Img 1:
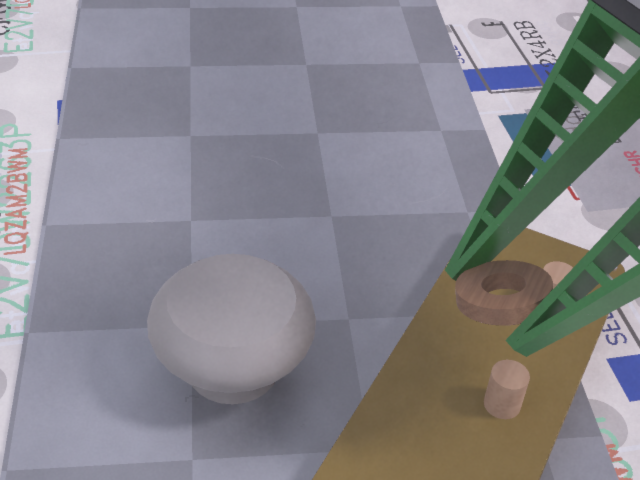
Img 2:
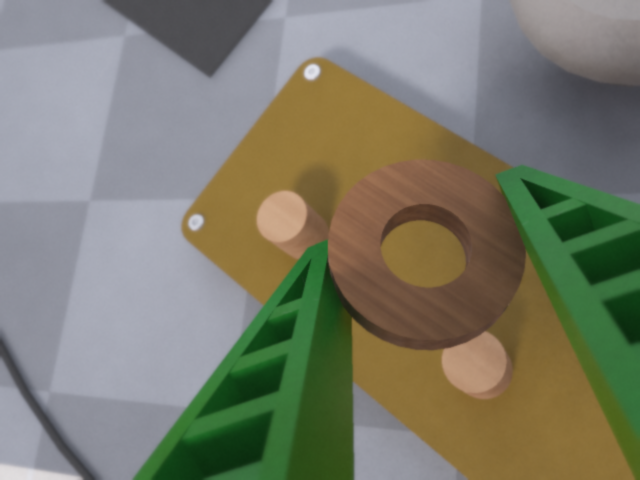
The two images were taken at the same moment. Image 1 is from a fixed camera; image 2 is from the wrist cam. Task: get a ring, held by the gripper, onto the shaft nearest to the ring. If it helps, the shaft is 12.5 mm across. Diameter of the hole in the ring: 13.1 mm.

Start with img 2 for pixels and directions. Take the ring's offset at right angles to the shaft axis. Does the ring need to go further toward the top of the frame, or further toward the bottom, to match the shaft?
Further toward the bottom
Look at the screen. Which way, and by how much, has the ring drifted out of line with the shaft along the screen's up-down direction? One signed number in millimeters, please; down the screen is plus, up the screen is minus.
-10 mm
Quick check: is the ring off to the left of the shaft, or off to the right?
It's off to the left.
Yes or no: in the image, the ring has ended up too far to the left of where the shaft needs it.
Yes
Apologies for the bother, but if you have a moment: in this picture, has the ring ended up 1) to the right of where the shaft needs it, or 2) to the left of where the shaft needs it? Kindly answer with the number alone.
2
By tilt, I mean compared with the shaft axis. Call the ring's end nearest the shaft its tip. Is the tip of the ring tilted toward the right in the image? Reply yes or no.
no
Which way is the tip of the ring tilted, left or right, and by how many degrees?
Left, 17 degrees
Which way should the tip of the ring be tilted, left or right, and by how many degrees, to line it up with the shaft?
Right, 17 degrees
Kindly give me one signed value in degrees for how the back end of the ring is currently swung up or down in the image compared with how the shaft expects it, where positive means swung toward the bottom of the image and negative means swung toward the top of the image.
-6°
